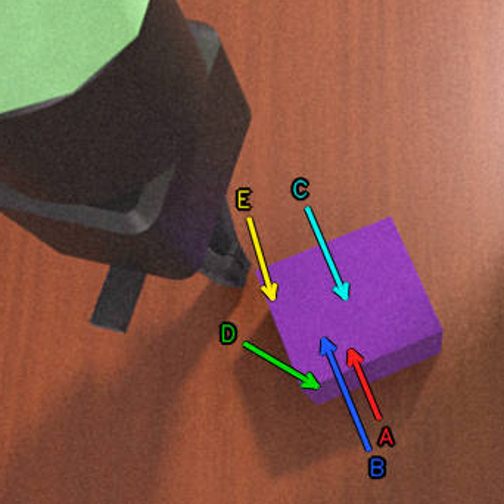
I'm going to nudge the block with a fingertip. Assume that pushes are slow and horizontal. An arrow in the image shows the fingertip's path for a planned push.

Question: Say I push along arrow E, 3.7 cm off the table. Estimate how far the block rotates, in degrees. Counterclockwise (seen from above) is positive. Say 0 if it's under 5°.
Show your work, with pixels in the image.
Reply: The push goes from (249, 219) to (272, 297).
In the image, it goes mostly down.
The center of mass is at (353, 314). Projected to the push's height, it's at (349, 303).
The push's line passes left of the center of mass.
Pushing down, left of the center of mass, turns it counterclockwise.
Answer: 23
